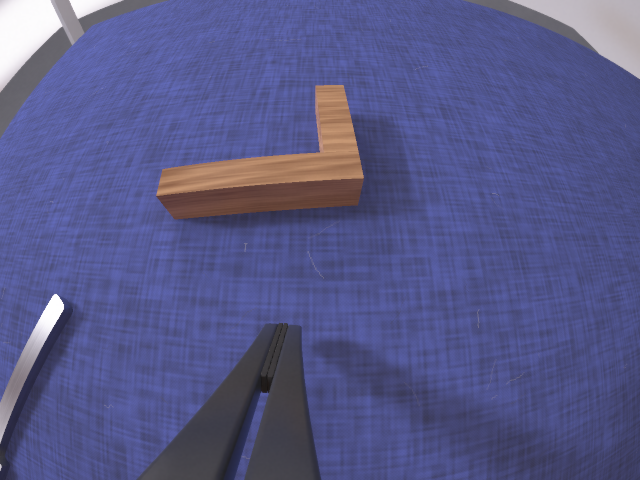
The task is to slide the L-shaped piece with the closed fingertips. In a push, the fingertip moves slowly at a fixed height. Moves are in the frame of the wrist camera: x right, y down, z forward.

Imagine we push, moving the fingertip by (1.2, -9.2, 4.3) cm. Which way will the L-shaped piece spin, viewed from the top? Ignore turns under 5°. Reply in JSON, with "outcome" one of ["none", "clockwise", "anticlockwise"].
{"outcome": "anticlockwise"}

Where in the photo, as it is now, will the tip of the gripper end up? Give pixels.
(315, 135)

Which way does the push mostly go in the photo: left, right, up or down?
up

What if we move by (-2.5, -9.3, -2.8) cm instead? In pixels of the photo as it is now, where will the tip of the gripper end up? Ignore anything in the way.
(204, 70)

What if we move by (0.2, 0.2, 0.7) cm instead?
(290, 329)

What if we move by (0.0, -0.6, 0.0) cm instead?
(283, 314)
